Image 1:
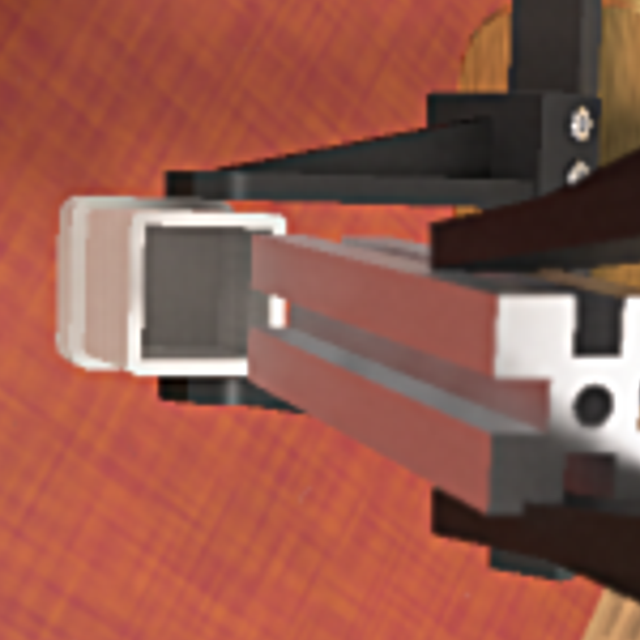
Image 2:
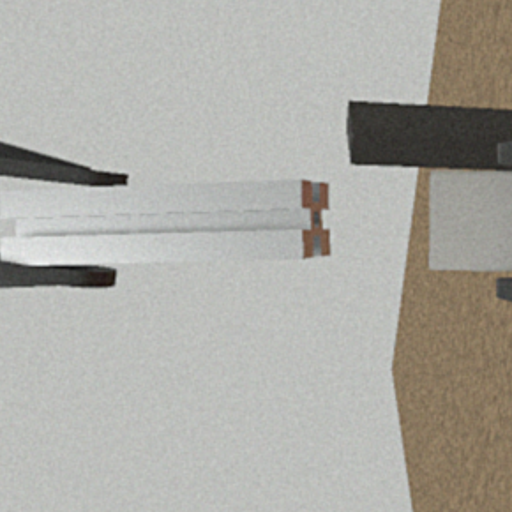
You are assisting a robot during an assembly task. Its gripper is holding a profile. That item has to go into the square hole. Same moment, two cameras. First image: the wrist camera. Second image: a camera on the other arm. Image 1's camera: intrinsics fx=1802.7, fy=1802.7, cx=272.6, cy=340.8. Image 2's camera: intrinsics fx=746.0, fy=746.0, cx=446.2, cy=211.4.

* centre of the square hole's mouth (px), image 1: (208, 294)
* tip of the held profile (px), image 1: (319, 308)
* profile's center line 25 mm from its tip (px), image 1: (400, 336)
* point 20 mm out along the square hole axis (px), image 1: (266, 305)
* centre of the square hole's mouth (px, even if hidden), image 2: (436, 220)
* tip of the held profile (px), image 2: (316, 219)
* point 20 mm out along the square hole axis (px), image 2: (338, 219)
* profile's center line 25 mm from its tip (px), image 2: (199, 222)
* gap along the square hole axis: 0.023 m
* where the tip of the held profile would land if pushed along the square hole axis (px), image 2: (433, 220)
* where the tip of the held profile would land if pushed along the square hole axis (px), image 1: (247, 294)
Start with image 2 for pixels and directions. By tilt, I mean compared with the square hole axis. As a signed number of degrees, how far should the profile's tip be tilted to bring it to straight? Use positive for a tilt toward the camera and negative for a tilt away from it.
-4°
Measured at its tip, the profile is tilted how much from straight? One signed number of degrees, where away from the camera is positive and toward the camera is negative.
-4°
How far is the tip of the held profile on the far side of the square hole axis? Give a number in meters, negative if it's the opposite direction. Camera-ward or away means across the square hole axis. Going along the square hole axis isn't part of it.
-0.005
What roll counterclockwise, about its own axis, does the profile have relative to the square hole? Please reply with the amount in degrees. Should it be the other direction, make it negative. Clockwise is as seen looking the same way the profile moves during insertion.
0
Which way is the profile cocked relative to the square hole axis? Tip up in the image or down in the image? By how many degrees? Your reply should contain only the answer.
2° up
